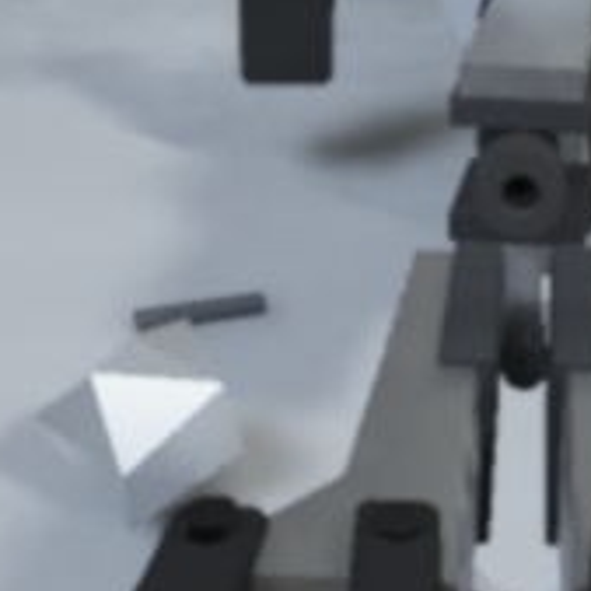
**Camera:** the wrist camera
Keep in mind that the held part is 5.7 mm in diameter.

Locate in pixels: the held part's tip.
(521, 273)
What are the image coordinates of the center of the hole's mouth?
(520, 195)
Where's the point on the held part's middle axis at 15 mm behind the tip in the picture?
(522, 318)
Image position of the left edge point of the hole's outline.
(500, 195)
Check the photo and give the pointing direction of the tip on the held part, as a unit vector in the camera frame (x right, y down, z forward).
[-0.02, -0.29, 0.96]
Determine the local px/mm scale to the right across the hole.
6.4
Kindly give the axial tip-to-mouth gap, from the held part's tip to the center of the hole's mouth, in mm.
21.8
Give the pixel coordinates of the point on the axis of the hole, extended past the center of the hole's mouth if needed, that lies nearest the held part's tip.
(521, 249)
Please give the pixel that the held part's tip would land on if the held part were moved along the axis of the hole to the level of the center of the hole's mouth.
(519, 216)
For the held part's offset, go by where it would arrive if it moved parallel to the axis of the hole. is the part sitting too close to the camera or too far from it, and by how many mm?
too far from the camera, 3.6 mm
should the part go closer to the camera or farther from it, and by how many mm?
closer to the camera, 3.6 mm
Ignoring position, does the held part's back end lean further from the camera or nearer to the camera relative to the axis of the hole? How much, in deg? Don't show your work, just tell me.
0.9° nearer
